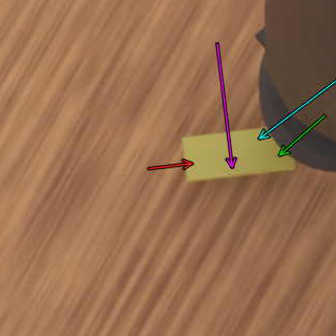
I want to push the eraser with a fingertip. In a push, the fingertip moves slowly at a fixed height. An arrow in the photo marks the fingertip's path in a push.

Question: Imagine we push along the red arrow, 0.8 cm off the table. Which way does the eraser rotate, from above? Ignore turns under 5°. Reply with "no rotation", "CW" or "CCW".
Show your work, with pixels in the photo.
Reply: The push goes from (148, 168) to (191, 163).
In the photo, it goes mostly right.
The center of mass is at (239, 153).
The push's line passes through the center of mass.
Pushing right, through the center of mass, slides it with almost no turn.
Answer: no rotation
